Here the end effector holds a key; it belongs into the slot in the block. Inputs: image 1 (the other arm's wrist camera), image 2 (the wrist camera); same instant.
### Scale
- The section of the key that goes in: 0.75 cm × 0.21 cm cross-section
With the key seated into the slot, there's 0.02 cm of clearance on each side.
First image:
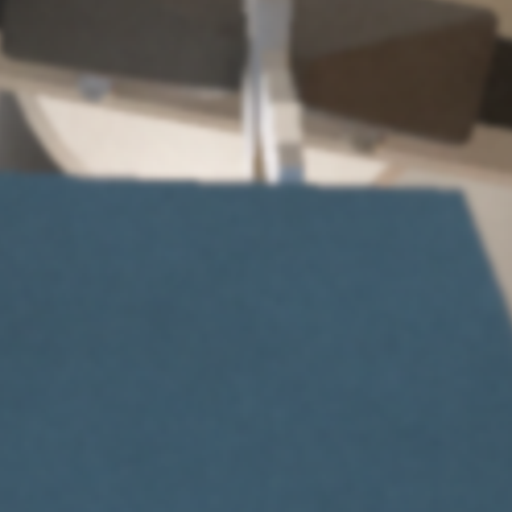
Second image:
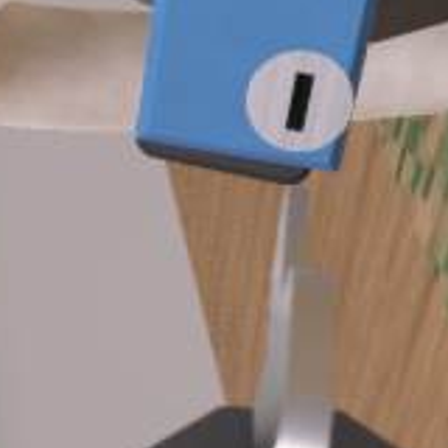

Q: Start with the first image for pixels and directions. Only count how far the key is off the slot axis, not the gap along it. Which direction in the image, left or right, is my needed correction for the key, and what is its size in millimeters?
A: Right, 0.9 mm

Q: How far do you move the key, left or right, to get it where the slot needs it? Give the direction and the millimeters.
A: 0.9 mm right

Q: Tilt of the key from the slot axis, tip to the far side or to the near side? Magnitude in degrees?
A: 0 degrees

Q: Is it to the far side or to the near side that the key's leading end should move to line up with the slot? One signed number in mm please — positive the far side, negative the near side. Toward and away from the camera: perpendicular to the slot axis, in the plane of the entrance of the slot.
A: -0.3

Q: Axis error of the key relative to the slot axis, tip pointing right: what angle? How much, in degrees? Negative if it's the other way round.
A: 2

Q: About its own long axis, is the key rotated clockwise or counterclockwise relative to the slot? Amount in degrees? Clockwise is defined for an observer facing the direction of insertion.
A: Clockwise, 2 degrees

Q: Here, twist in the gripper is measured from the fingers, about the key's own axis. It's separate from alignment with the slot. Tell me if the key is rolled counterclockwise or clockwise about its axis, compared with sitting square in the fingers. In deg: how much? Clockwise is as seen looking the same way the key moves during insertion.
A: Clockwise, 11 degrees
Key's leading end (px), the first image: [291, 182]
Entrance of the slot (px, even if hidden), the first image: [321, 332]
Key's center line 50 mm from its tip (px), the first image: [263, 36]
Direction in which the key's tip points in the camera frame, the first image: [-0.01, 0.39, -0.92]
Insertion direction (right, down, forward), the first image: [-0.03, 0.39, -0.92]
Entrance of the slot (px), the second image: [299, 102]
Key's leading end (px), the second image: [292, 206]
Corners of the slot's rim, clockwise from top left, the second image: [296, 71], [315, 74], [303, 132], [284, 129]
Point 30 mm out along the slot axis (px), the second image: [299, 209]
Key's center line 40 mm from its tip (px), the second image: [275, 435]
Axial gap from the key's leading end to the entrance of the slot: 30.6 mm
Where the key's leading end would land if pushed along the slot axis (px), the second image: [293, 97]
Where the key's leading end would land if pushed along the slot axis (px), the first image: [306, 339]

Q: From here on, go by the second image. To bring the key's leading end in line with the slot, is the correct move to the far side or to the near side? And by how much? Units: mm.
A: Far side, 0.6 mm

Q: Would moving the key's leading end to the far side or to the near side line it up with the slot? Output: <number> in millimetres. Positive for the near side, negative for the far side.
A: -0.6

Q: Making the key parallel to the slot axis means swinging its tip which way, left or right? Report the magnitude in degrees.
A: Left, 1 degree
